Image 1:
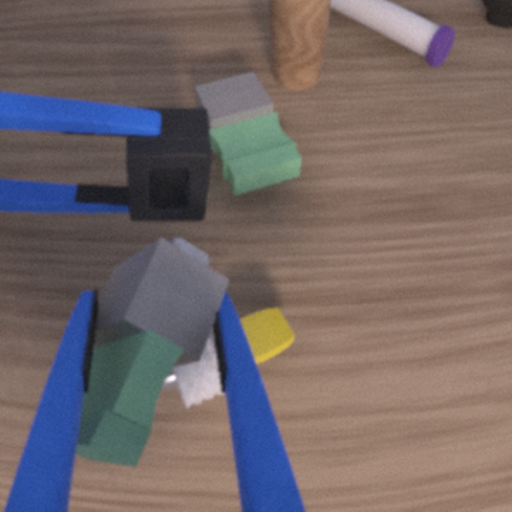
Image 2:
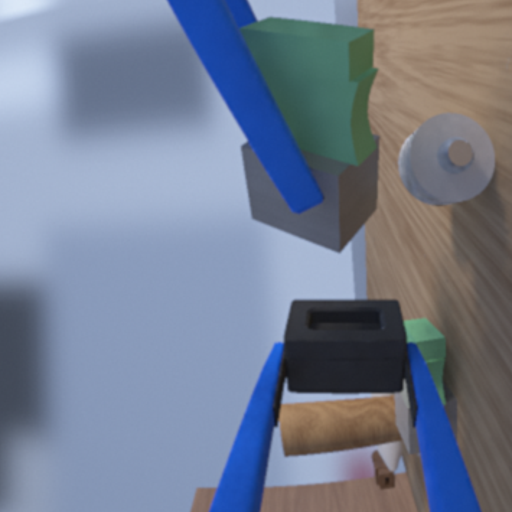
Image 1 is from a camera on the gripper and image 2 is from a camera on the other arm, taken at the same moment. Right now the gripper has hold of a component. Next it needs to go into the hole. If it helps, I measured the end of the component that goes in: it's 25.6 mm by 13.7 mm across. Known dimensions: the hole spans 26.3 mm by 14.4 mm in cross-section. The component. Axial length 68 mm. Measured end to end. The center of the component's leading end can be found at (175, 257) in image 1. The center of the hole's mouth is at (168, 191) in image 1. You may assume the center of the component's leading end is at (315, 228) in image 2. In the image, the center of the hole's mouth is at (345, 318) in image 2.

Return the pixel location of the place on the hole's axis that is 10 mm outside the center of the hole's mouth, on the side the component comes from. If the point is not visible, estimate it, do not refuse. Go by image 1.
(168, 213)

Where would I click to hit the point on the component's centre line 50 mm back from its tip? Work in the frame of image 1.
(113, 398)

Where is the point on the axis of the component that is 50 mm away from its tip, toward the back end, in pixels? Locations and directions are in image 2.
(307, 88)

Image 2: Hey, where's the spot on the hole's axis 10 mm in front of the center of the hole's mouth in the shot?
(345, 293)

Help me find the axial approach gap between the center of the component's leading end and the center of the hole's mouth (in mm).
33.8 mm

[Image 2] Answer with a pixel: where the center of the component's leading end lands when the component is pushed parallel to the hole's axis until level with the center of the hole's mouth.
(317, 316)

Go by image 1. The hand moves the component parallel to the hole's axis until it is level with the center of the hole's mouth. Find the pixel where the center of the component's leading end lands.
(172, 175)

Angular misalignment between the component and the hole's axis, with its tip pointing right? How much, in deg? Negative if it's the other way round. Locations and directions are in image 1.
21

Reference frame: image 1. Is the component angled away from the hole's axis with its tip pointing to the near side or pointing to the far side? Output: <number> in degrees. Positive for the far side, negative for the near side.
1

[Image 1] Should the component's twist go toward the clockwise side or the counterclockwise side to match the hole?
counterclockwise

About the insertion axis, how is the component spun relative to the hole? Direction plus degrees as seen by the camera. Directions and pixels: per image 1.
CW 30°

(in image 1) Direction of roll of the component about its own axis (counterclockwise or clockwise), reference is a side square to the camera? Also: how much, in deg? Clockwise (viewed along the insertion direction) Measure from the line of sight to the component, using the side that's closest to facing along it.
clockwise, 20°

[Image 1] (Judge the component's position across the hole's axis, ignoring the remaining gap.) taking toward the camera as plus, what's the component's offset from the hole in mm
+9.8 mm

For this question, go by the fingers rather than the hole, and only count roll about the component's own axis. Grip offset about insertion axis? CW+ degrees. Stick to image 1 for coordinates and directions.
+30°

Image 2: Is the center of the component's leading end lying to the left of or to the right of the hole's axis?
left

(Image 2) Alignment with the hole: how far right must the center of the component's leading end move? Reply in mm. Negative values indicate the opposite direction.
9.9

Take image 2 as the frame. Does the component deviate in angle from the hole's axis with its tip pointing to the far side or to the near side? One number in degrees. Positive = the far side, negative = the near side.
21

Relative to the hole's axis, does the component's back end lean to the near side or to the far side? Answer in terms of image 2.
near side
